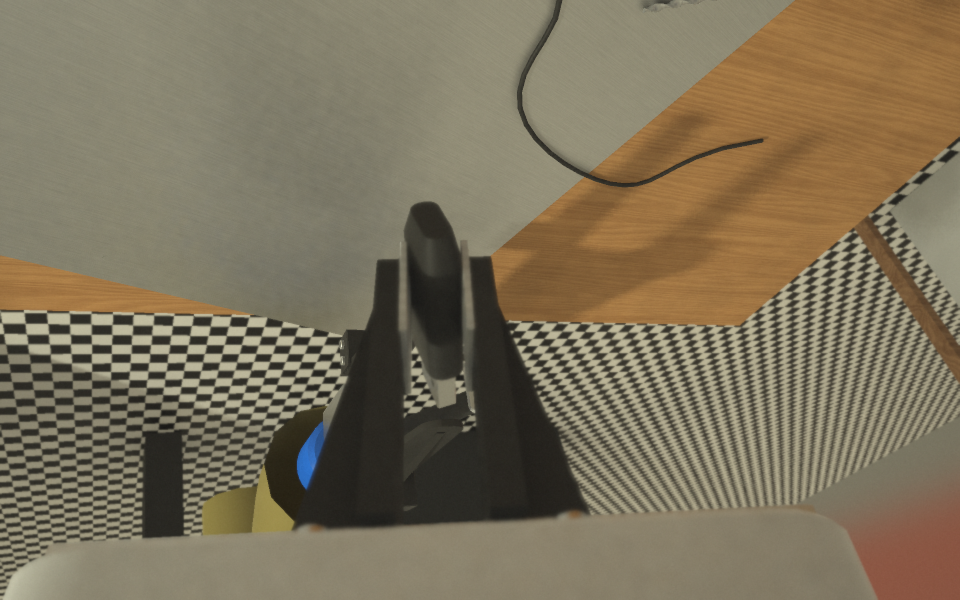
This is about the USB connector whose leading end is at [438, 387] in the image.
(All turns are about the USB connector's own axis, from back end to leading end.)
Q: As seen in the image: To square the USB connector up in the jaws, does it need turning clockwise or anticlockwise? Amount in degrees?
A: clockwise, 18°
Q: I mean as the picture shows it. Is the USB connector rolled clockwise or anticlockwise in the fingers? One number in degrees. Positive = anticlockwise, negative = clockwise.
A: +18
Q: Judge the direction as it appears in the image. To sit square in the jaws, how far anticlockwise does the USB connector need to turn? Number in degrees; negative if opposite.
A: -18
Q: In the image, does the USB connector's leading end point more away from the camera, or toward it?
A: away
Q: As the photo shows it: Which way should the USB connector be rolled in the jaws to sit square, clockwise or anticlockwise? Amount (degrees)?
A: clockwise, 18°
